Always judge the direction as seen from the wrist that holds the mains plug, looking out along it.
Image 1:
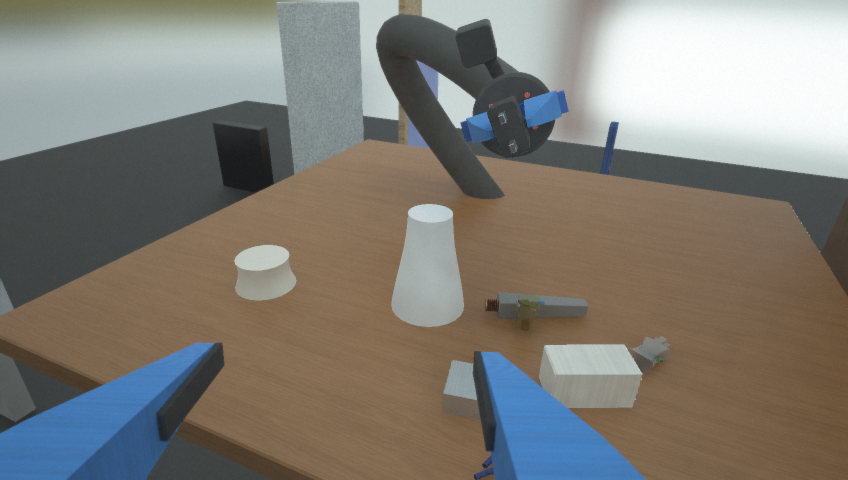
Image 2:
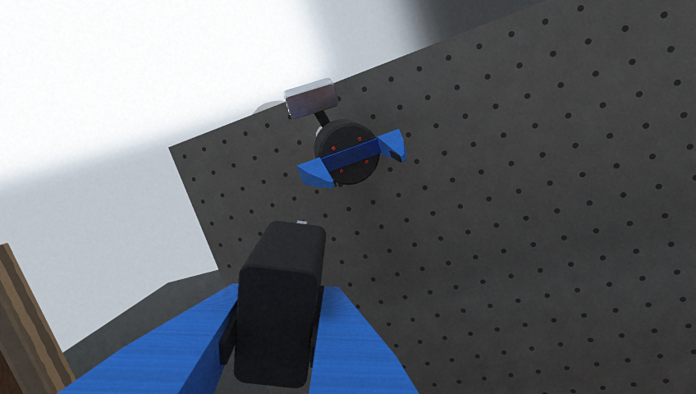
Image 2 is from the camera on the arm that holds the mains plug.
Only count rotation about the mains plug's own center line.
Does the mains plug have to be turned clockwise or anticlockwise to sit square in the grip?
anticlockwise
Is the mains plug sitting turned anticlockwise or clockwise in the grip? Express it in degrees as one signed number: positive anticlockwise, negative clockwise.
-5
